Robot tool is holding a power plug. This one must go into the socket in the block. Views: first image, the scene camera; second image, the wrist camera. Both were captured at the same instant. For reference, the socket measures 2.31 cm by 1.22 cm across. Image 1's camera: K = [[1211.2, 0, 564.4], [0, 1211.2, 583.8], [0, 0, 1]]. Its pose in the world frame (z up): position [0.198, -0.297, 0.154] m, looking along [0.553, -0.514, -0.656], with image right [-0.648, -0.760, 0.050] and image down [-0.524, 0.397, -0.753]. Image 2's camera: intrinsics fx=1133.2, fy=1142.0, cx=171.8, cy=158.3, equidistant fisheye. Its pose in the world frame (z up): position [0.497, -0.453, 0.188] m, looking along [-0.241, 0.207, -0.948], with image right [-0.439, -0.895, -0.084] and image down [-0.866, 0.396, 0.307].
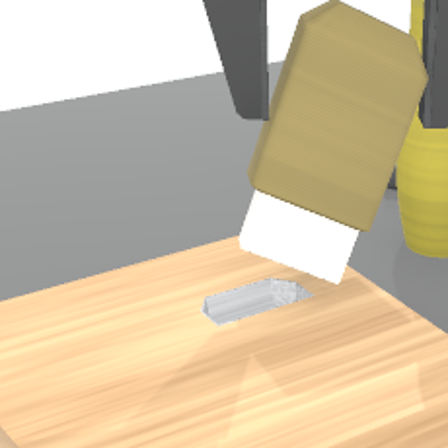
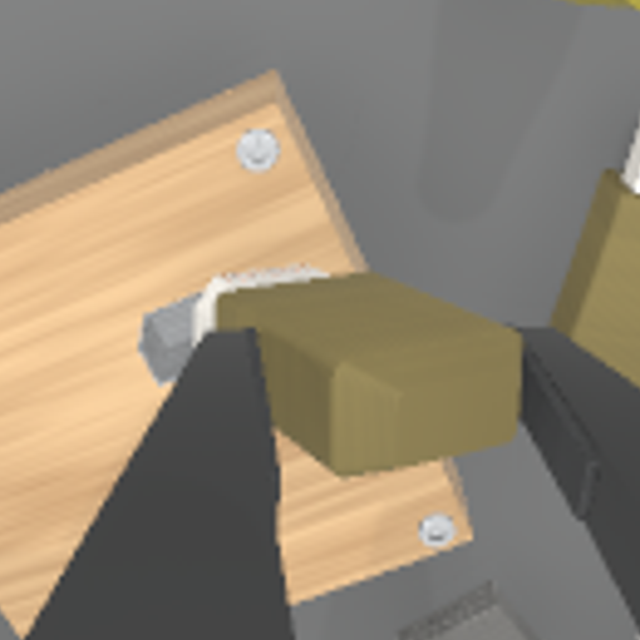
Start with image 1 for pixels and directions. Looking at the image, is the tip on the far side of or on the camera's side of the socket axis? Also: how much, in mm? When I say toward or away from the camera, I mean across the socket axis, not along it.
Far side, 7.1 mm

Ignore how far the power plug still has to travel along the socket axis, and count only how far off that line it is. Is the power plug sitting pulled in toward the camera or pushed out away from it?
Pushed out away from the camera, 7.1 mm.

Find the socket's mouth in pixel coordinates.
x=252, y=299

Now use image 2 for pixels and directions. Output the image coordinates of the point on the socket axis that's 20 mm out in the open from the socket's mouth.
x=198, y=389

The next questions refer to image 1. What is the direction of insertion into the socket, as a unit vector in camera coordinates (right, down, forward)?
[-0.05, 0.75, 0.66]

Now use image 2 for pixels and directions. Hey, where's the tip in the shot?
x=260, y=306

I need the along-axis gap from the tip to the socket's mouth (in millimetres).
5.4 mm

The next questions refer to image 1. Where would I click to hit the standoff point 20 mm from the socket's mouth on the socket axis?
x=241, y=213

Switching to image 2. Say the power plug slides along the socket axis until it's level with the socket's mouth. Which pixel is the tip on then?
x=261, y=292

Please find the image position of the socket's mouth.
x=206, y=329

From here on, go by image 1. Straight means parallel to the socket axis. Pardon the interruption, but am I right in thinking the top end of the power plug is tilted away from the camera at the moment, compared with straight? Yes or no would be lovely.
Yes

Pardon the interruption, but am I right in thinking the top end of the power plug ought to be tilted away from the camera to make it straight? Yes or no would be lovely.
No

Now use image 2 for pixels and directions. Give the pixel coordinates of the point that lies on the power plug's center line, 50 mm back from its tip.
x=439, y=406

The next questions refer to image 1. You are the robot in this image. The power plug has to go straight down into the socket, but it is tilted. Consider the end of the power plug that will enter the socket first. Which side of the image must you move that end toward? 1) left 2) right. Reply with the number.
2

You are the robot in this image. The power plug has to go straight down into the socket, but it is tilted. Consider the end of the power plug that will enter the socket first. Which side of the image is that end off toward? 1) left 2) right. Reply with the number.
1

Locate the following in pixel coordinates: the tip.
x=287, y=259

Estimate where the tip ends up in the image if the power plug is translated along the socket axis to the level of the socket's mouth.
x=290, y=281

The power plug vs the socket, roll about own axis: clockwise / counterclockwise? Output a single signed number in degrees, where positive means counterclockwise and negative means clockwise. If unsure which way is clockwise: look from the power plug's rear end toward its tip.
-26

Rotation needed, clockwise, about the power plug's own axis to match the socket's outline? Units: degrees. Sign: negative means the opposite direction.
-26

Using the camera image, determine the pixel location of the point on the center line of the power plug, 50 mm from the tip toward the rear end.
x=367, y=39

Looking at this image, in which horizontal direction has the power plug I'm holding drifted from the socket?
To the right.

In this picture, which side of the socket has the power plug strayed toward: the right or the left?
It has strayed toward the right.
